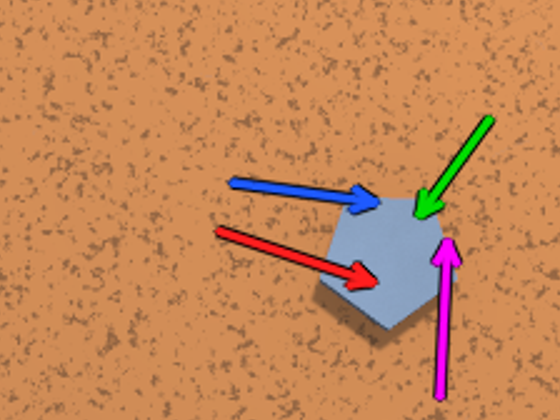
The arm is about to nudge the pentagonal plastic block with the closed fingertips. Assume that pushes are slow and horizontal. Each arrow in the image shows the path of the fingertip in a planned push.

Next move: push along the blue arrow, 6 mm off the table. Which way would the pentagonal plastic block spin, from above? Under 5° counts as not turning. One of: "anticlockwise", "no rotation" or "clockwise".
clockwise

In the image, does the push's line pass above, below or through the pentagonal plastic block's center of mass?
Above it

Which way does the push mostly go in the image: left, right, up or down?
right
